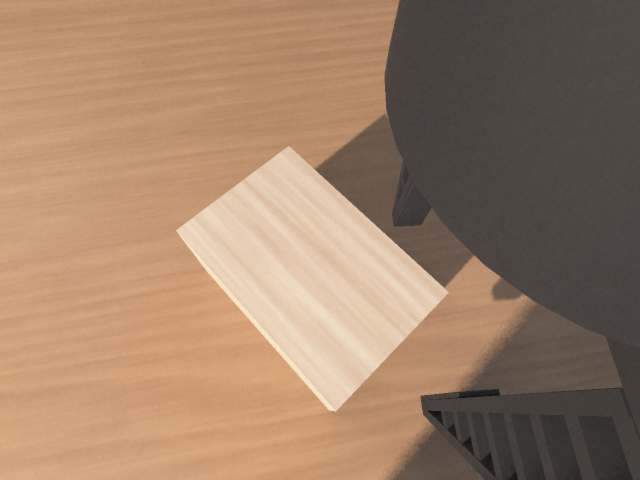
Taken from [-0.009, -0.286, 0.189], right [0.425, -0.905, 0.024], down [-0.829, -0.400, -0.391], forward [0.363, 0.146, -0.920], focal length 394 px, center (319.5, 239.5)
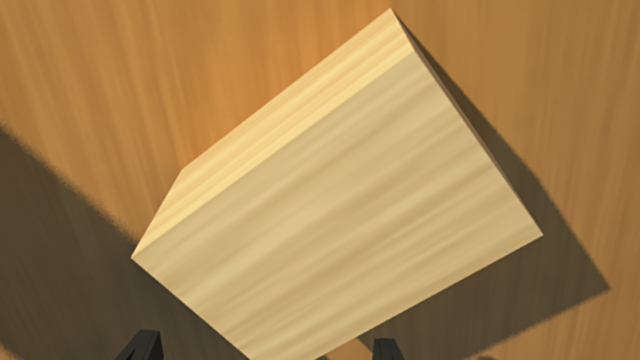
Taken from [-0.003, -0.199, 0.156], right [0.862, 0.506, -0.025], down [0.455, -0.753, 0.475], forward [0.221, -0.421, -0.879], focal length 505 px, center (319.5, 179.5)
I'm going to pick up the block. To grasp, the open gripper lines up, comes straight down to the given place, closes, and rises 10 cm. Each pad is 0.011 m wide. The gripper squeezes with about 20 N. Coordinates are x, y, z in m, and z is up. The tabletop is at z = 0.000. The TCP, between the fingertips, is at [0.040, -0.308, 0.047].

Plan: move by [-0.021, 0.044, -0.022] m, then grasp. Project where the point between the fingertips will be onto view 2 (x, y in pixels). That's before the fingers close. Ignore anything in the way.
[281, 168]

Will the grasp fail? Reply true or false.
true

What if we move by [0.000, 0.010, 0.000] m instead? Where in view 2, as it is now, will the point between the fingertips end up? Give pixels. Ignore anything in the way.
[283, 325]

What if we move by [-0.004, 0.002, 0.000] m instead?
[258, 339]

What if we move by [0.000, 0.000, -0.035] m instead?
[279, 274]
